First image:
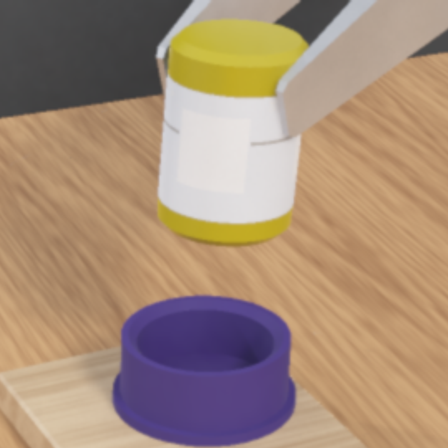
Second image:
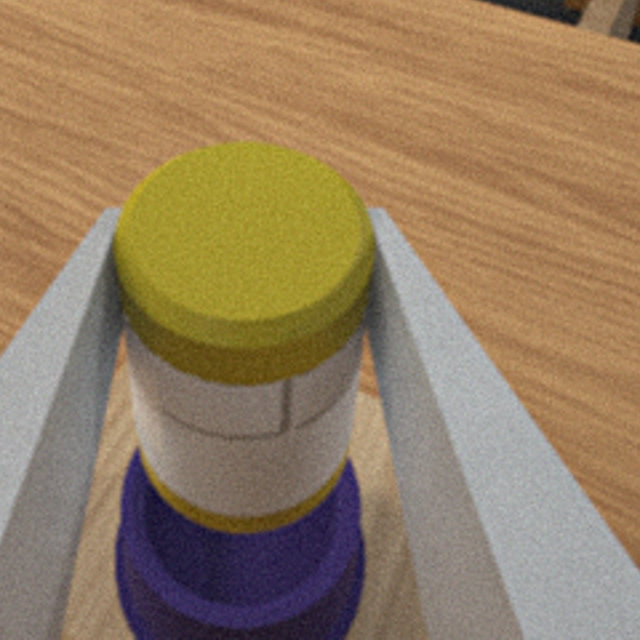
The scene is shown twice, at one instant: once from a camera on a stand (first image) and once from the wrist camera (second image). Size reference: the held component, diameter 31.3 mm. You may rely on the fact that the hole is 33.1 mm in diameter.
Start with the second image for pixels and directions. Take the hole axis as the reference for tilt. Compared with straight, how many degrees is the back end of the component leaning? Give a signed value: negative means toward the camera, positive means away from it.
-4°
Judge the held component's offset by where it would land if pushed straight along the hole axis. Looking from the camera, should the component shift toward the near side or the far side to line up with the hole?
Far side
